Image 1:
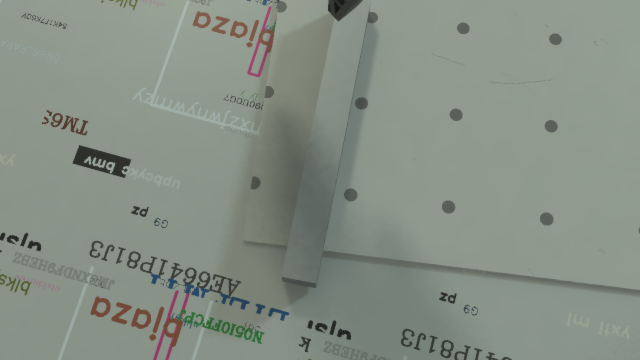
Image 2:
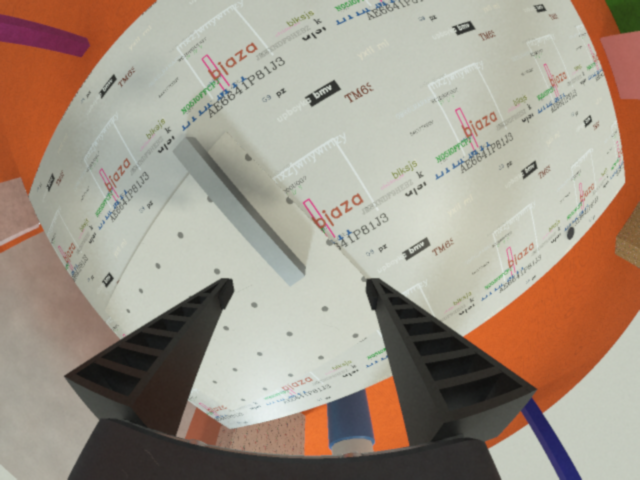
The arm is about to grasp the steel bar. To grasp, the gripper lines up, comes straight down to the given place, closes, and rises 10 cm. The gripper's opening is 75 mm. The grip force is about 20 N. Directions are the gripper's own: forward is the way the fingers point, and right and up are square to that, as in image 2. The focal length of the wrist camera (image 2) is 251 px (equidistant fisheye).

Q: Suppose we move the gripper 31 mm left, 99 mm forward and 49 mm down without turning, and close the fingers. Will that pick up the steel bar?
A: No
